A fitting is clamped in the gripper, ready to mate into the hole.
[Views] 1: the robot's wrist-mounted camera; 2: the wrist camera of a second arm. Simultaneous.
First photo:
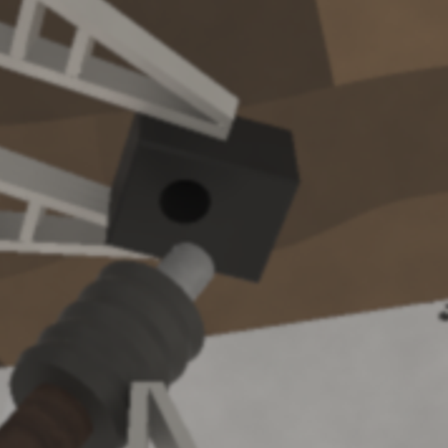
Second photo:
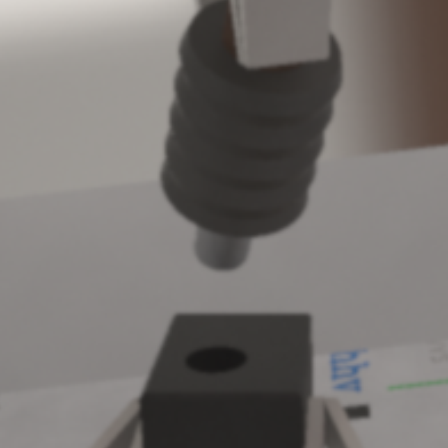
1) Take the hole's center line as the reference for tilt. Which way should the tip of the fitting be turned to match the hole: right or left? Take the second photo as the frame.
Right

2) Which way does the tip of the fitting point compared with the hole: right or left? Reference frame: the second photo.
Left

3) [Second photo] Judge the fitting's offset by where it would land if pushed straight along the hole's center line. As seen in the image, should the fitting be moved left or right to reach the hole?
Left

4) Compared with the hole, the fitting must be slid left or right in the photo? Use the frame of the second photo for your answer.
Left

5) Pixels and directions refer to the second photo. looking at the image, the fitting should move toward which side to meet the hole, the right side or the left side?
the left side

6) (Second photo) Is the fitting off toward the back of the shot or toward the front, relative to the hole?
Toward the back

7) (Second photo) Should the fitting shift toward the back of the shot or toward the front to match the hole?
Toward the front

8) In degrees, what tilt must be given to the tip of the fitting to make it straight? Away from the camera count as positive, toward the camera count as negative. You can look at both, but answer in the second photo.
-29°
